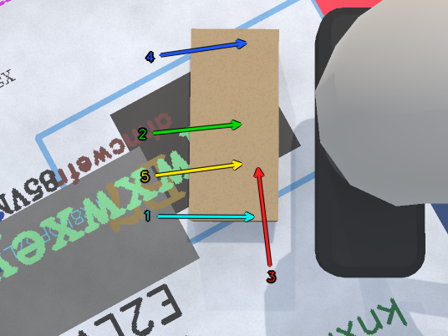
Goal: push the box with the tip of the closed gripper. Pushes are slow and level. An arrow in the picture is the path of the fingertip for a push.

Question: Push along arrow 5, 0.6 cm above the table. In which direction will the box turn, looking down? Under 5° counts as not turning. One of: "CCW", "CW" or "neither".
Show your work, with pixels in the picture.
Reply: The push goes from (156, 175) to (240, 164).
In the picture, it goes mostly right.
The center of mass is at (234, 128).
The push's line passes below the center of mass.
Pushing right, below the center of mass, turns it counterclockwise.
Answer: CCW
